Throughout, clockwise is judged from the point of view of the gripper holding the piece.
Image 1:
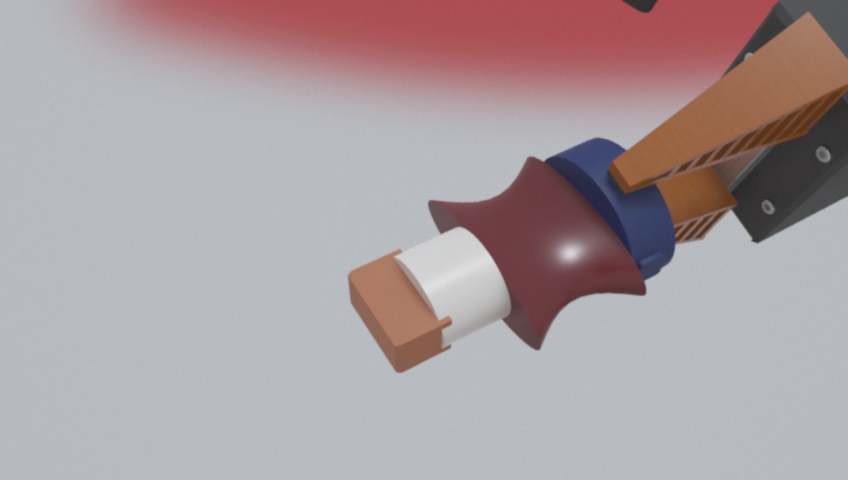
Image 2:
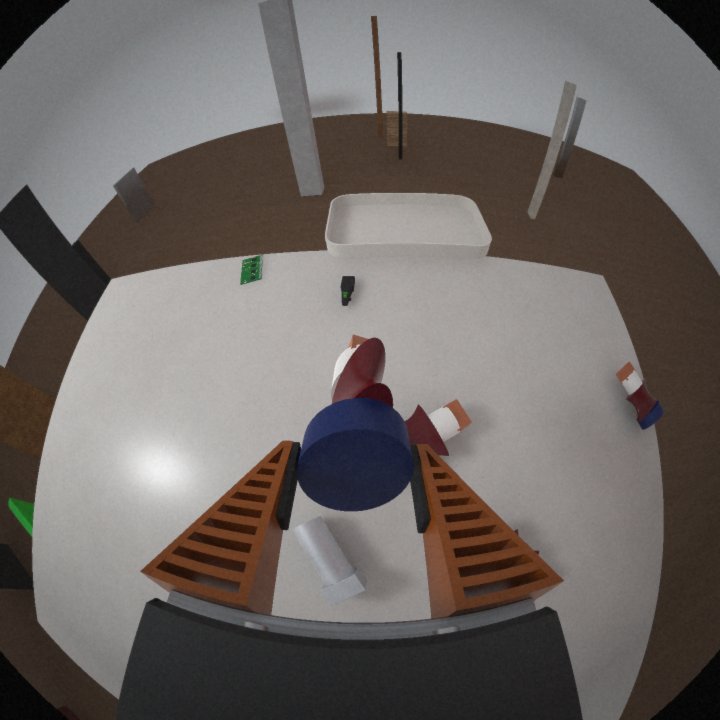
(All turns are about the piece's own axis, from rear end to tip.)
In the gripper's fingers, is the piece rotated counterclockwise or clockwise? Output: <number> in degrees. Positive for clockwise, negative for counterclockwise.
16
